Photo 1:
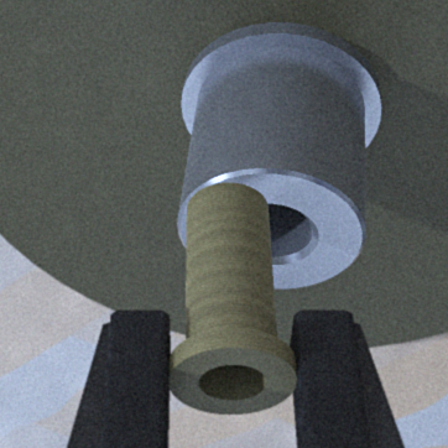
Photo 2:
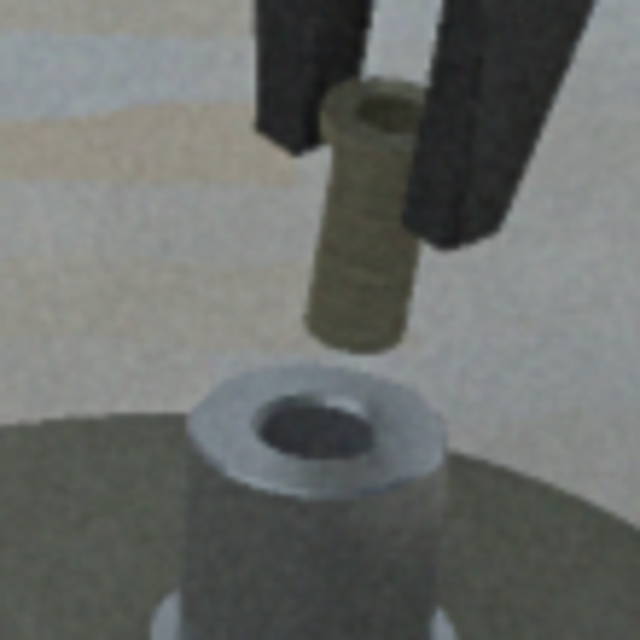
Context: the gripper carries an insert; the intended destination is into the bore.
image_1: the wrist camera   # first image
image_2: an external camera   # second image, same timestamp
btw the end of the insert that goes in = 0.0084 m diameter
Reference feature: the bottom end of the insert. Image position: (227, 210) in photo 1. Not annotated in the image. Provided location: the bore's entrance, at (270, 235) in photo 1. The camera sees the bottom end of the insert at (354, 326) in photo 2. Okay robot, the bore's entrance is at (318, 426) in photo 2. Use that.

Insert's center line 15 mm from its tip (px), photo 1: (231, 332)
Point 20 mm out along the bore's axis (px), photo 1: (257, 392)
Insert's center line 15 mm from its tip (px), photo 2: (382, 170)
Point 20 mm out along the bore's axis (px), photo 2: (333, 207)
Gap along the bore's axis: 4.2 mm
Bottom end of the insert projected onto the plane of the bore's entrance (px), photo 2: (350, 371)
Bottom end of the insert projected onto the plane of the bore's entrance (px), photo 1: (231, 180)

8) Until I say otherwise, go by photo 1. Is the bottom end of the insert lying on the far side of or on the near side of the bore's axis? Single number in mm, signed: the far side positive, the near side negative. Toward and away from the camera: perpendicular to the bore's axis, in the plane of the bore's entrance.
-8.6

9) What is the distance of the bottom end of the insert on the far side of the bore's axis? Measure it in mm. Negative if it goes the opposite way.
-8.6

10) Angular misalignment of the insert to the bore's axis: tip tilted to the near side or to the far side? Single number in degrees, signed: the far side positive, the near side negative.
1
